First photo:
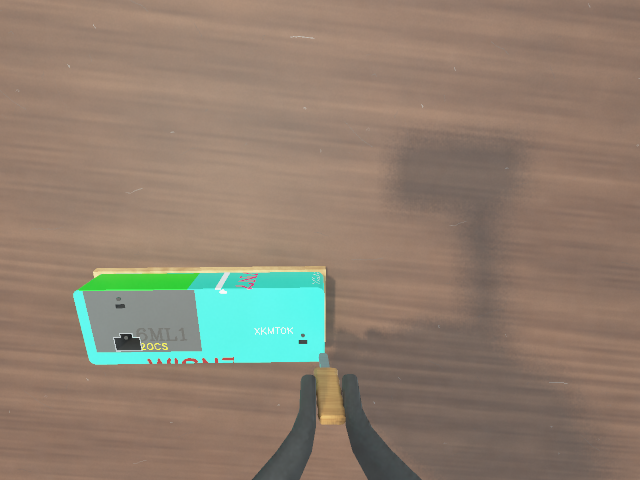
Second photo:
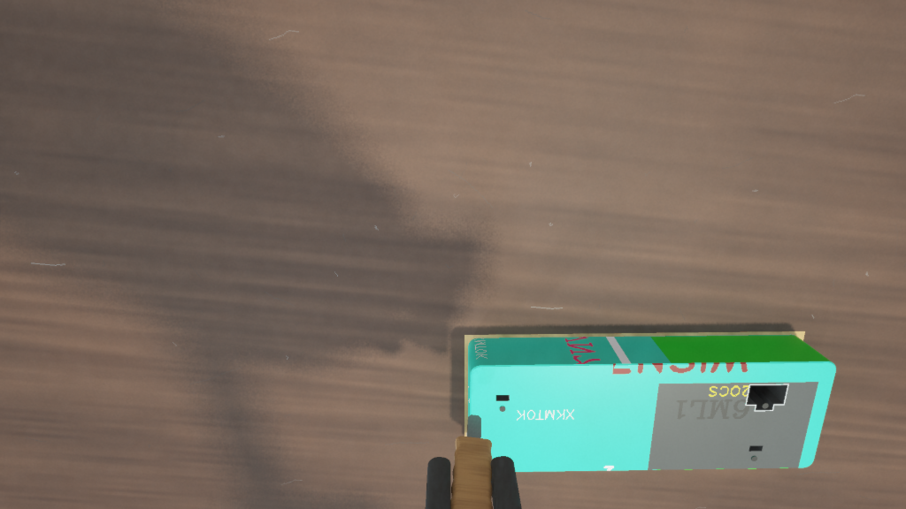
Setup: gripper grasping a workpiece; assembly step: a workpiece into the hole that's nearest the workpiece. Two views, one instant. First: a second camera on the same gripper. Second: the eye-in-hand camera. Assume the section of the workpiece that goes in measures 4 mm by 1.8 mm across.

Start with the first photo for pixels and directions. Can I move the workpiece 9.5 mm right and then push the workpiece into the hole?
Not yet. That move goes the wrong way. Swing the workpiece's back end 4° left, pivoting on its tip. Turn it 6° counterclockwise, as seen from its back end. Move the workpiece 9.5 mm left. Then push it straight in.
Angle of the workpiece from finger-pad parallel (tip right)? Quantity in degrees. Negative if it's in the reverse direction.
-4
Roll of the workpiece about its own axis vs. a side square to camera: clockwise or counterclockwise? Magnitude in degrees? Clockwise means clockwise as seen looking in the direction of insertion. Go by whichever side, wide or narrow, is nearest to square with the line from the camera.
Can't tell exactly from this view: probably between 20° clockwise and 14° counterclockwise. A closer look or another angle would help.
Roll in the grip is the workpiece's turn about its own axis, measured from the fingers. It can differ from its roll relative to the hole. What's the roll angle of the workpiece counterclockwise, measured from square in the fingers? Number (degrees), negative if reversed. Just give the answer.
-6
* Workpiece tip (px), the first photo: (322, 353)
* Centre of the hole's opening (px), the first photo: (303, 342)
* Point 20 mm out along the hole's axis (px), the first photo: (301, 369)
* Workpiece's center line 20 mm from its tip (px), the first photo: (327, 383)
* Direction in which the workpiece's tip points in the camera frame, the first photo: [-0.08, -0.30, 0.95]
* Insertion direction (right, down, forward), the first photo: [-0.01, -0.31, 0.95]
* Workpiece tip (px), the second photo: (474, 416)
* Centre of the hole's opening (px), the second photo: (502, 398)
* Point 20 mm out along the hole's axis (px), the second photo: (509, 437)
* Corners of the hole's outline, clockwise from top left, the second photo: (496, 395), (509, 395), (509, 400), (495, 400)
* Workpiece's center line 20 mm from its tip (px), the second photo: (472, 461)
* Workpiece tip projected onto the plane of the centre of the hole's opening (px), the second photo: (473, 398)
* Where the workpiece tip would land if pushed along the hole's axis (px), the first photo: (322, 341)
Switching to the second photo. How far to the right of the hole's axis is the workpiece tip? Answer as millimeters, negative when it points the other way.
-9.4
